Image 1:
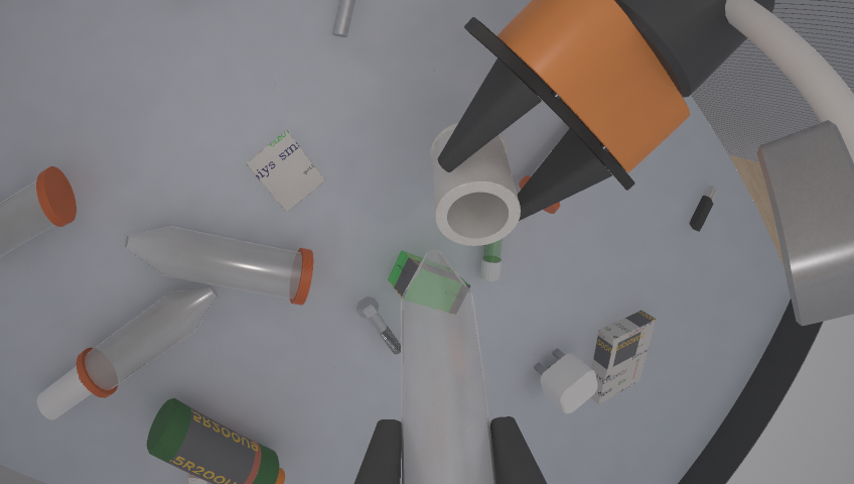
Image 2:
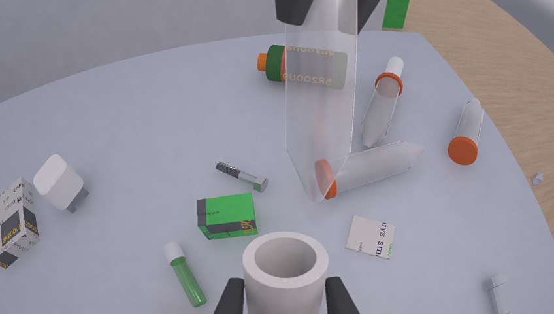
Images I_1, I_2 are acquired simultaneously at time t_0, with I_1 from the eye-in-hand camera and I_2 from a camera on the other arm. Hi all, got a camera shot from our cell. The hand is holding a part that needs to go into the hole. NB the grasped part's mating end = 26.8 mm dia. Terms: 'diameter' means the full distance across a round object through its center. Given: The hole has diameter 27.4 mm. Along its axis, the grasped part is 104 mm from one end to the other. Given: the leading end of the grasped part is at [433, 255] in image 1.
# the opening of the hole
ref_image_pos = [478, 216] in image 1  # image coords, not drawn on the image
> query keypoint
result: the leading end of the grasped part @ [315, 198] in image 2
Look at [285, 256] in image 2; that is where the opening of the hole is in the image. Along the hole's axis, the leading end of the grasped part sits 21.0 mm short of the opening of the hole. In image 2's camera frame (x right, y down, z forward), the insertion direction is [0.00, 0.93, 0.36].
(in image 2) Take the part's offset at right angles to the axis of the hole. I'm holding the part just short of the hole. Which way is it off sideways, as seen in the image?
Right.

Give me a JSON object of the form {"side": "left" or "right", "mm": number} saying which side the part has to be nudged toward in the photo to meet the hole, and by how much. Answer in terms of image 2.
{"side": "left", "mm": 11.8}

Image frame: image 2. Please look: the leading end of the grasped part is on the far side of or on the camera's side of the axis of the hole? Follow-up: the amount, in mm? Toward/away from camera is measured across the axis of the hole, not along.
16.2 mm to the far side

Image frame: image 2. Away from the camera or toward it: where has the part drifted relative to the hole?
Away from it

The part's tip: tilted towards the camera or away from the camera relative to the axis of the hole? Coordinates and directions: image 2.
away

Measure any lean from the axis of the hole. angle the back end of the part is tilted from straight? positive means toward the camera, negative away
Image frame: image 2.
+2°

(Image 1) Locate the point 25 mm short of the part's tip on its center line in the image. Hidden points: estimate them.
[437, 304]

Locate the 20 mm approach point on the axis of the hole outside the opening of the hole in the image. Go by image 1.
[482, 249]

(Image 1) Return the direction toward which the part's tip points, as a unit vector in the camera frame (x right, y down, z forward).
[-0.04, -0.70, 0.71]

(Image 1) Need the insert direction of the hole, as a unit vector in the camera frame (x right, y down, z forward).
[0.00, -0.72, 0.70]

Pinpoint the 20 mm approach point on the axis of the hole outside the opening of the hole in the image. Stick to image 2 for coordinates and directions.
[286, 218]

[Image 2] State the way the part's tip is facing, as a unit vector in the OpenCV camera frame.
[0.01, 0.92, 0.39]

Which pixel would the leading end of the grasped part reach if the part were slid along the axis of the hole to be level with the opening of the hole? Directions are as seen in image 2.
[312, 235]

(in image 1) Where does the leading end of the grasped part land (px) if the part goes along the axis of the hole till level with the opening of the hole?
[432, 220]

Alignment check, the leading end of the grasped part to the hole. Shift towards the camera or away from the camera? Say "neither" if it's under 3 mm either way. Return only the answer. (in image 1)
neither

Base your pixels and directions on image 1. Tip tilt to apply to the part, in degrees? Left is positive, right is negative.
-2°
